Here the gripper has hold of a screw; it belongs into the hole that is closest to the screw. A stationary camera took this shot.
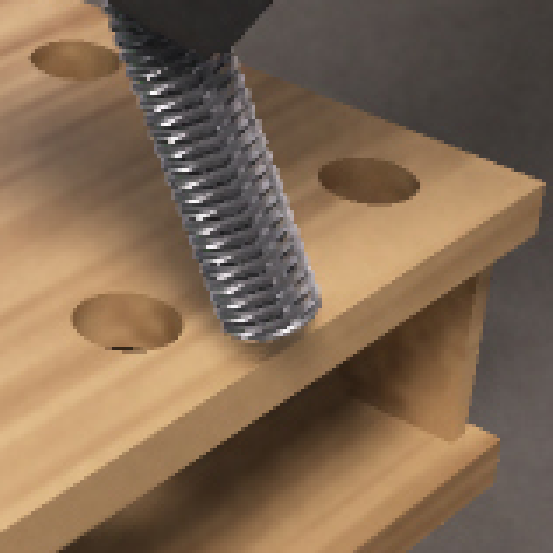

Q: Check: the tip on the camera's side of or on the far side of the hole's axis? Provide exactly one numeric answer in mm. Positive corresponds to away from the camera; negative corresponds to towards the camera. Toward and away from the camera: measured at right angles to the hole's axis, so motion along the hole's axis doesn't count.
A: -1.5
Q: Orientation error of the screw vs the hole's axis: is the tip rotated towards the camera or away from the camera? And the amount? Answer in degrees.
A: 1.6 degrees towards
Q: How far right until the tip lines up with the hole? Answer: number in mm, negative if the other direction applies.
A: -13.5
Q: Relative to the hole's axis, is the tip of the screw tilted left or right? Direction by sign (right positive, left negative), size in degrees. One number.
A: 23.3
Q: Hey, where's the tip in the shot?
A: (273, 316)
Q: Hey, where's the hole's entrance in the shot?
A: (127, 321)
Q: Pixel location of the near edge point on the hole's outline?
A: (123, 350)
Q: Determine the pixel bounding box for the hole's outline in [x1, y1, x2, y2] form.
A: [71, 292, 183, 351]
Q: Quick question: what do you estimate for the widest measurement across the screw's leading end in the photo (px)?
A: 103
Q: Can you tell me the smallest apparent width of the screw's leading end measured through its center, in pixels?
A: 48
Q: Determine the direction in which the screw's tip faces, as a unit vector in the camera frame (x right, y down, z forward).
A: [0.36, 0.86, 0.35]
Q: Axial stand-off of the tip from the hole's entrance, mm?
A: 3.1 mm
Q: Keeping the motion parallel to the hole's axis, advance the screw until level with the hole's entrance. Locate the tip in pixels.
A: (270, 344)
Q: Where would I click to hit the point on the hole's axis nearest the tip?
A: (130, 292)
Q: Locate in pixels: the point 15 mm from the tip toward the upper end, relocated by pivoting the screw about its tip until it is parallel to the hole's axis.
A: (289, 174)
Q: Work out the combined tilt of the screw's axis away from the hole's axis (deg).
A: 23.3
